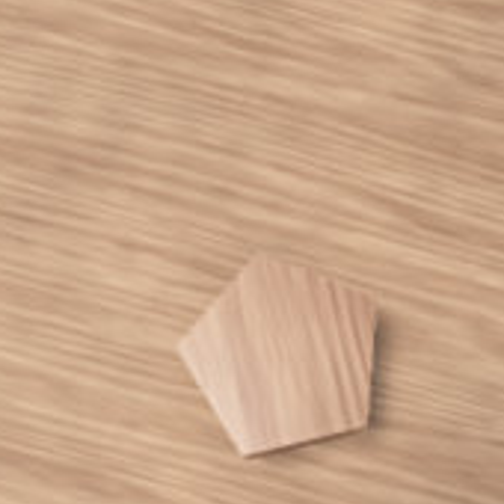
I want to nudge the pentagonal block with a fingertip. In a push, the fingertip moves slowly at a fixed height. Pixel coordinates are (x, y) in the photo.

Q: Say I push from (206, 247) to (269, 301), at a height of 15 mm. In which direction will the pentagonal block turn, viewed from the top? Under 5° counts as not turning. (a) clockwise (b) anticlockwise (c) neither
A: a
